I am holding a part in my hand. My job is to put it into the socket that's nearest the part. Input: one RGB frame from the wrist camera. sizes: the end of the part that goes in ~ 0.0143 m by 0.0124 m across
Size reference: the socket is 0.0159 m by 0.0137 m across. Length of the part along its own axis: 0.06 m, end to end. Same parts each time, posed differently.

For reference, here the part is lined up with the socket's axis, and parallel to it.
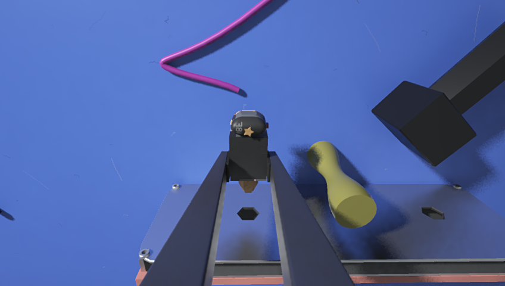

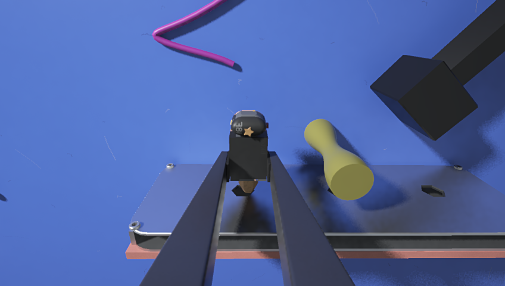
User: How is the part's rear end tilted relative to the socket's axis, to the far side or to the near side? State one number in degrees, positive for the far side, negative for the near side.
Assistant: 0

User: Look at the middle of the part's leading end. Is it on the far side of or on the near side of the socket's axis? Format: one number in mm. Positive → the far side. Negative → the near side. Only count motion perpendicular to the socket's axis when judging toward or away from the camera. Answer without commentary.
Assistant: -3.6

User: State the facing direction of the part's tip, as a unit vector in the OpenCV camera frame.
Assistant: [-0.02, 0.91, 0.41]

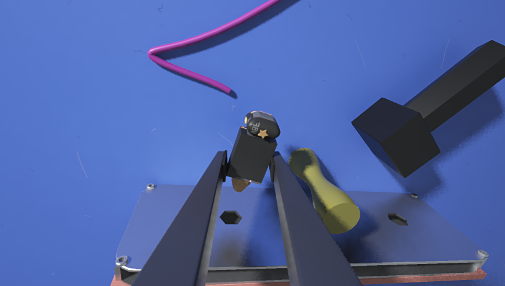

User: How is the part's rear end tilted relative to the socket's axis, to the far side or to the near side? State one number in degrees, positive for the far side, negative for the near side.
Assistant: +1

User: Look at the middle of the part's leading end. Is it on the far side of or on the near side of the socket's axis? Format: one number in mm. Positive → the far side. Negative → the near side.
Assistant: +3.7

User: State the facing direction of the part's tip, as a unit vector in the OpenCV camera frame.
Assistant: [-0.33, 0.87, 0.37]

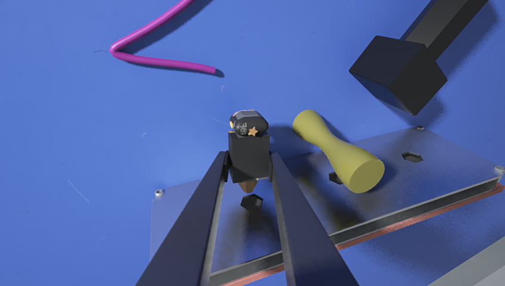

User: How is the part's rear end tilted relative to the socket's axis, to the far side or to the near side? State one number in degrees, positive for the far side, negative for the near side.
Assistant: +7

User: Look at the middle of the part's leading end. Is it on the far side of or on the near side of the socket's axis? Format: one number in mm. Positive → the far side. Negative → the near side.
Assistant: +6.7

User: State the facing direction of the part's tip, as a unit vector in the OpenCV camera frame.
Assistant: [-0.02, 0.91, 0.41]

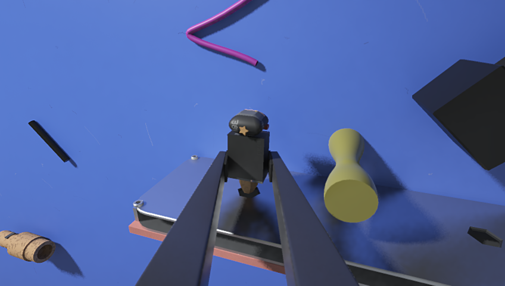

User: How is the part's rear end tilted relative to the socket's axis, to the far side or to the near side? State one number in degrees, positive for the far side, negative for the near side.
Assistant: 0

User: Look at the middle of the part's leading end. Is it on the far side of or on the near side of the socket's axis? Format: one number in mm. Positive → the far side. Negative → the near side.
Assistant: +0.1

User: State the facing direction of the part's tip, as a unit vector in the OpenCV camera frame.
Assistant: [-0.02, 0.92, 0.39]

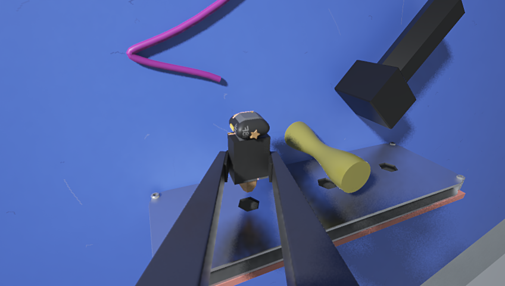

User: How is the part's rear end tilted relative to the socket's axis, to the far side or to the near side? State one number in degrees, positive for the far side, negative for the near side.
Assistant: -2

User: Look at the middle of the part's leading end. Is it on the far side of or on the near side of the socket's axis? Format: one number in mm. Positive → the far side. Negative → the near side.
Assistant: +1.6

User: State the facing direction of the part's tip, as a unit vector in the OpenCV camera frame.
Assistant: [-0.02, 0.88, 0.48]

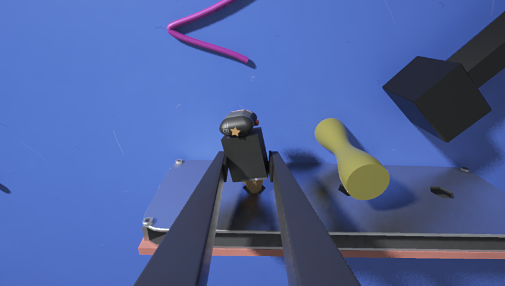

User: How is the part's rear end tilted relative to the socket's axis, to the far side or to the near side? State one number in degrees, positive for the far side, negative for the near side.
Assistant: +3

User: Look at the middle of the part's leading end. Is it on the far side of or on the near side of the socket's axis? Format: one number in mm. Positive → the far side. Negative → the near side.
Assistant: -4.7

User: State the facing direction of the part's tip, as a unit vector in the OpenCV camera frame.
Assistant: [0.21, 0.91, 0.37]

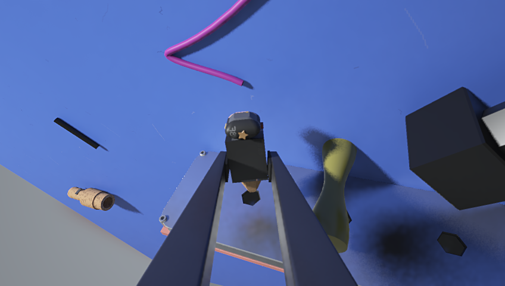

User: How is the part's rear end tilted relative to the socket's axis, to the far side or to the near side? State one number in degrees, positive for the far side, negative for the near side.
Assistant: +17

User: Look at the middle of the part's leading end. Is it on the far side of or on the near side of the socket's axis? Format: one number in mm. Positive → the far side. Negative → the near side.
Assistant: -11.3

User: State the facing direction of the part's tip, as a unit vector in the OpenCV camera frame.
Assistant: [0.11, 0.87, 0.47]
